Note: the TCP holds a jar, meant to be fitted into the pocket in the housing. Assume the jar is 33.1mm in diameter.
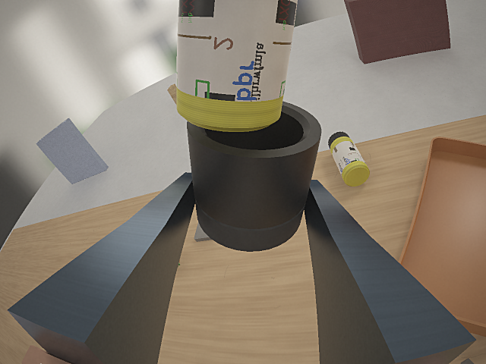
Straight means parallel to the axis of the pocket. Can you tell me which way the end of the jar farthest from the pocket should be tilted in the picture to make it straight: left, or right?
Left
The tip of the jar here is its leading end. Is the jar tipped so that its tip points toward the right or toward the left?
Its tip points toward the left.
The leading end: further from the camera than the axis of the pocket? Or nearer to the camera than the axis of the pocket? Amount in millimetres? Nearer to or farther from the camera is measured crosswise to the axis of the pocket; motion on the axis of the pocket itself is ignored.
nearer, 3.6 mm
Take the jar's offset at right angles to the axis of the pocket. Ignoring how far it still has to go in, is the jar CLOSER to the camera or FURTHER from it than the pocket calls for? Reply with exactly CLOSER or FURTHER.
CLOSER
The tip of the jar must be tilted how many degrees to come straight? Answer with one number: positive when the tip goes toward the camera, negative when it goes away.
-4°
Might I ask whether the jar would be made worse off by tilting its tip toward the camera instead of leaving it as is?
Yes
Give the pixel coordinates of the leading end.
x=228, y=113
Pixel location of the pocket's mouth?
x=254, y=120
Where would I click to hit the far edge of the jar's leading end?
x=230, y=100
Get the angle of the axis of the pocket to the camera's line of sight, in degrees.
64 deg
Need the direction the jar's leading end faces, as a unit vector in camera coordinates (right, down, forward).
[-0.09, 0.82, 0.57]
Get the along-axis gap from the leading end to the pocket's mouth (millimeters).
3.9 mm
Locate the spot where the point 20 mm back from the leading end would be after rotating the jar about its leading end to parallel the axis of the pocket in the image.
x=228, y=52
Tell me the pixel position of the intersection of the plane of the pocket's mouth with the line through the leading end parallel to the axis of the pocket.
x=228, y=124
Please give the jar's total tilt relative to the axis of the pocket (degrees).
6 deg
